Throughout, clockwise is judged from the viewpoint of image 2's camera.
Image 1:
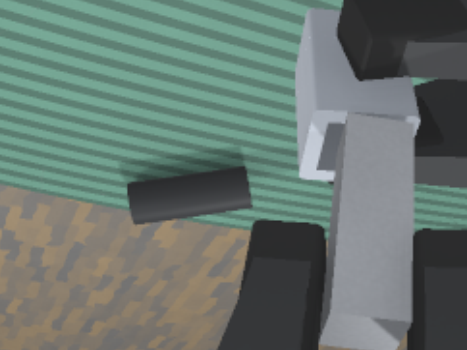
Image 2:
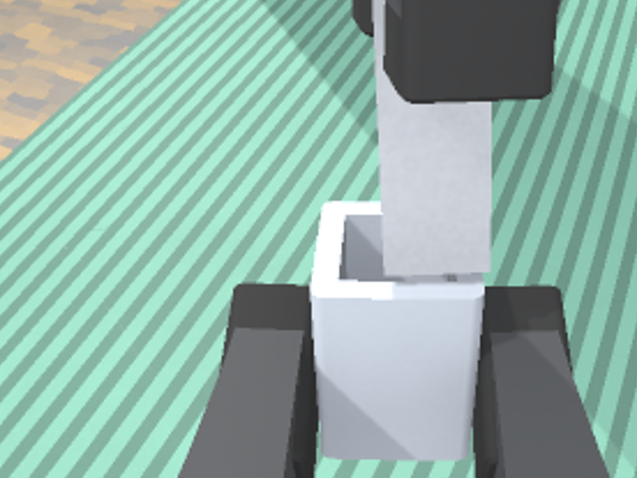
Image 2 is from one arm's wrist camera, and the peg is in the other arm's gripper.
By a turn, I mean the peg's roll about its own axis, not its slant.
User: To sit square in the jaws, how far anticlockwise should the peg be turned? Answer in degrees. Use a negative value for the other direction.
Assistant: 9.9
